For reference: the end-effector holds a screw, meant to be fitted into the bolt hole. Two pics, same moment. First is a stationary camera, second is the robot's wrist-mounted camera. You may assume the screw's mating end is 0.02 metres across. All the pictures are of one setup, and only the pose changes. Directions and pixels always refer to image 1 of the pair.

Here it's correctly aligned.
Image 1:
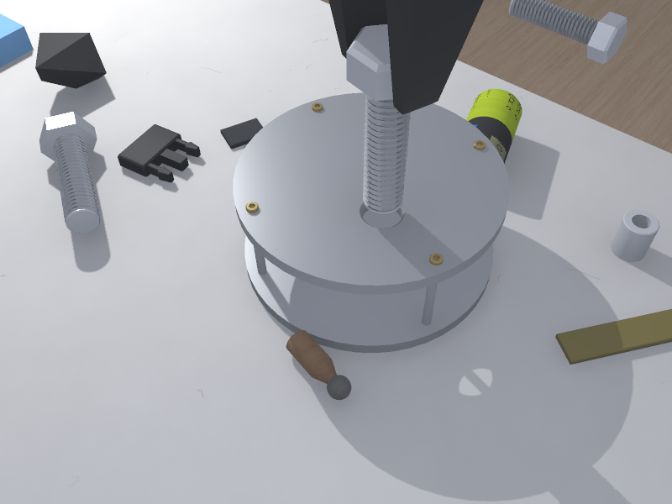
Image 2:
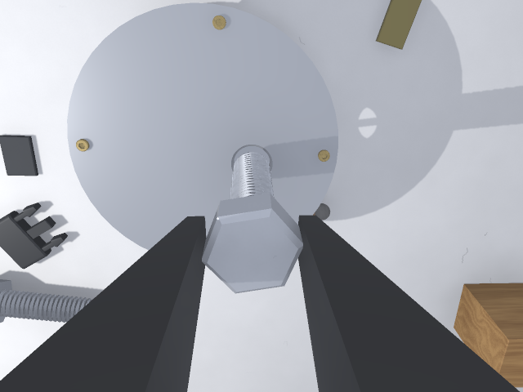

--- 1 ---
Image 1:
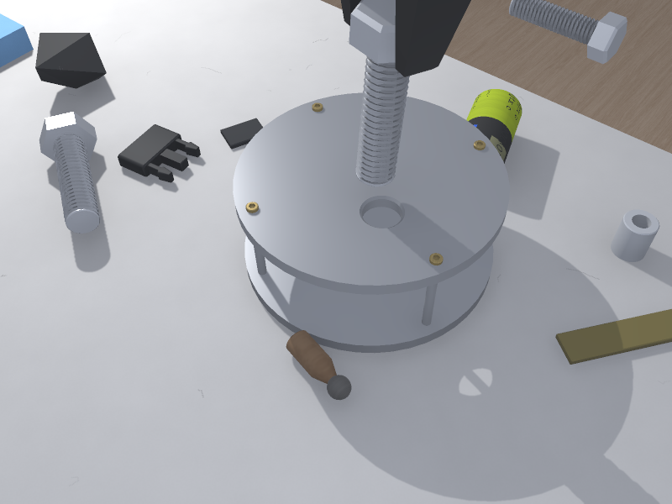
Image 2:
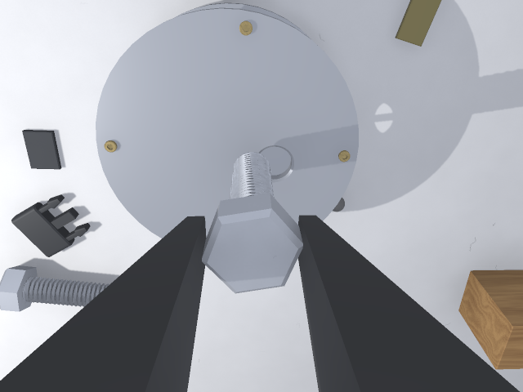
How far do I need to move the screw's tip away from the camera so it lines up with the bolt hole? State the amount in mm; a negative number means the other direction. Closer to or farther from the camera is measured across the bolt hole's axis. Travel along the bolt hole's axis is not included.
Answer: -12.3
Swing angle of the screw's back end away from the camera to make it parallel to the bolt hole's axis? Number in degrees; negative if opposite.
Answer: -2
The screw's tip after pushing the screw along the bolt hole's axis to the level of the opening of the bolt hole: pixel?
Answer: [374, 193]

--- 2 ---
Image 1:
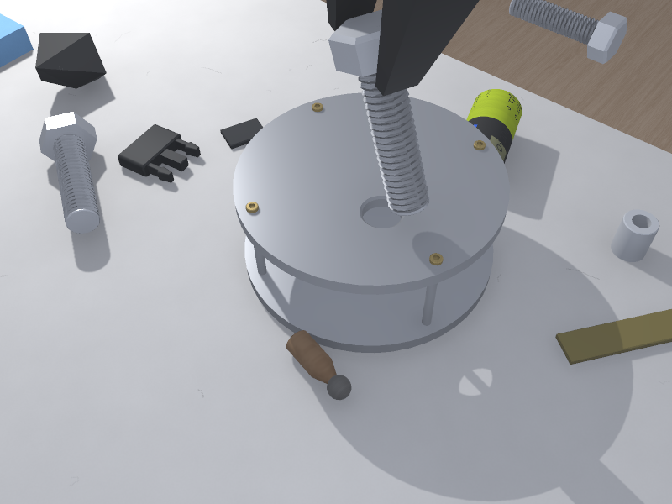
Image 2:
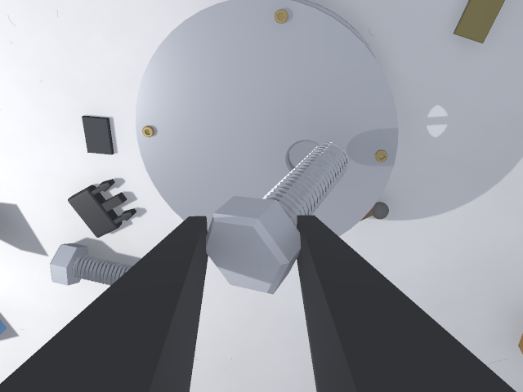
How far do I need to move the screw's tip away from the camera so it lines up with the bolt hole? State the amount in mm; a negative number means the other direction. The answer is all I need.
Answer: 7.4
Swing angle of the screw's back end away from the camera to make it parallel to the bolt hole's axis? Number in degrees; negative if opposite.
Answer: -13
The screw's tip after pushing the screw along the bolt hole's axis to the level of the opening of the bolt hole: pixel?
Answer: [407, 224]
